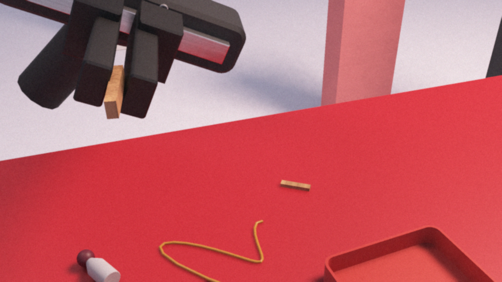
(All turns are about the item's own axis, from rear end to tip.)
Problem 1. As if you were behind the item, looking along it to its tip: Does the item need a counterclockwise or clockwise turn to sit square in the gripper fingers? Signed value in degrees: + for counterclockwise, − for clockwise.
24
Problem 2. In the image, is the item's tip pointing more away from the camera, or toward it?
toward
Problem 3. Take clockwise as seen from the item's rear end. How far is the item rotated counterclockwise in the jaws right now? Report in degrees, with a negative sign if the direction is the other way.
-24
